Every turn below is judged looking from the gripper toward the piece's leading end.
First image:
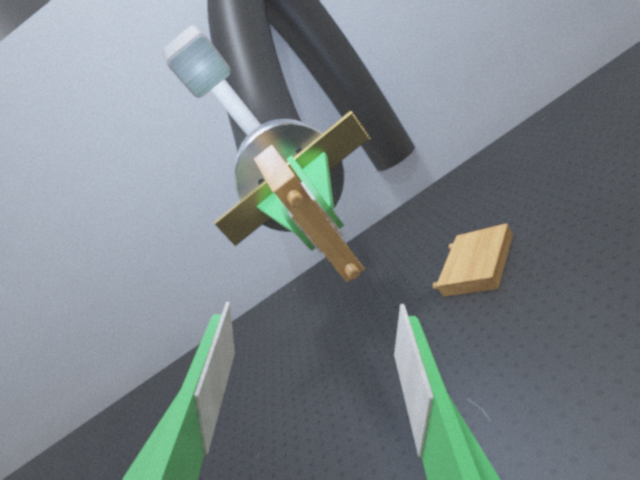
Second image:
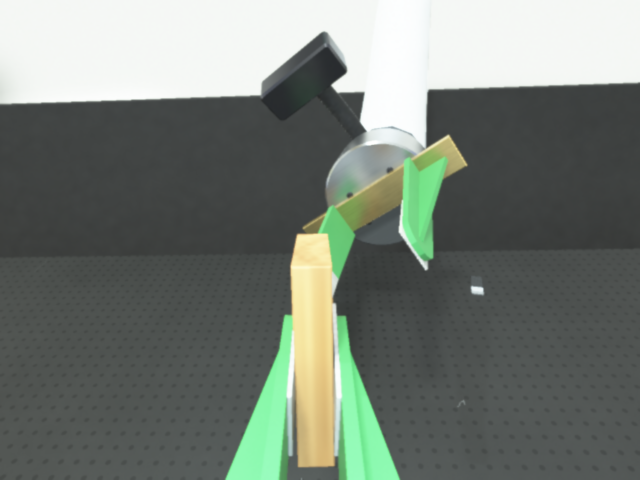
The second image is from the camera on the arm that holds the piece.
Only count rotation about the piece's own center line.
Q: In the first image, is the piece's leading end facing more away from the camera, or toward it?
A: Toward
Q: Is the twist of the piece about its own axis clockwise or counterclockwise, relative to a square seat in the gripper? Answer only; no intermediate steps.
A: Counterclockwise
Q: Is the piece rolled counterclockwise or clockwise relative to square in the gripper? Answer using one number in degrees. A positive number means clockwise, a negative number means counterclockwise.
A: -2
